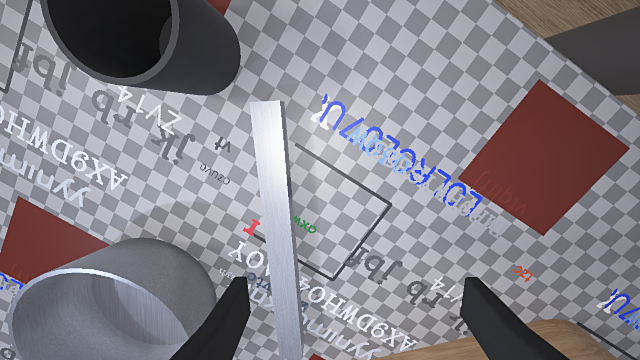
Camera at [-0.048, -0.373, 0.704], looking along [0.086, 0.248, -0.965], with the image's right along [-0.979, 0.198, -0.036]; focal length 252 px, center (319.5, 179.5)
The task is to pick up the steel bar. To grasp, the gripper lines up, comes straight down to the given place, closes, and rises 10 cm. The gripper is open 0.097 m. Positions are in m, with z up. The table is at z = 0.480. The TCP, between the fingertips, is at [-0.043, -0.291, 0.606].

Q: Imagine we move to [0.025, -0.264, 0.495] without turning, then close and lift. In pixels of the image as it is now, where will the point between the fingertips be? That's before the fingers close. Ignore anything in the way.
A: [275, 246]

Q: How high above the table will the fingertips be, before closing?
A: 0.015 m

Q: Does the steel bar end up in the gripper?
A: Yes.
